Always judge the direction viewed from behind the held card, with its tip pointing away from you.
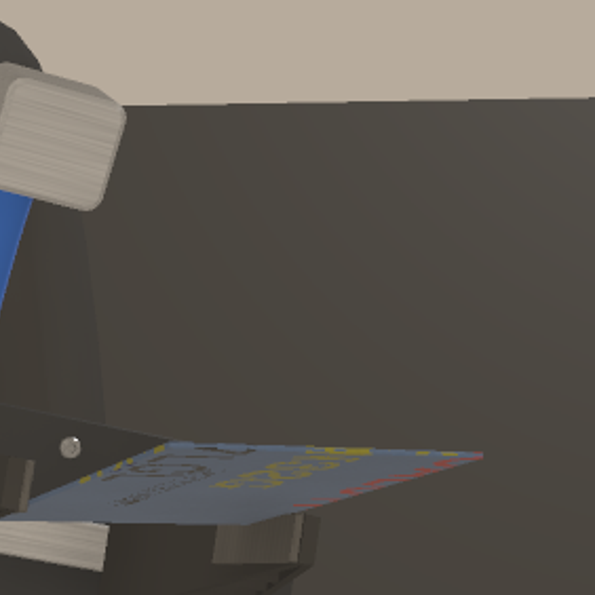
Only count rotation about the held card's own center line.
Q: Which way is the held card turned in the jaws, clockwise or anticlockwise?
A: Clockwise

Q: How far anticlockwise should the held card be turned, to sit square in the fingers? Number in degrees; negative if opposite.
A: 9
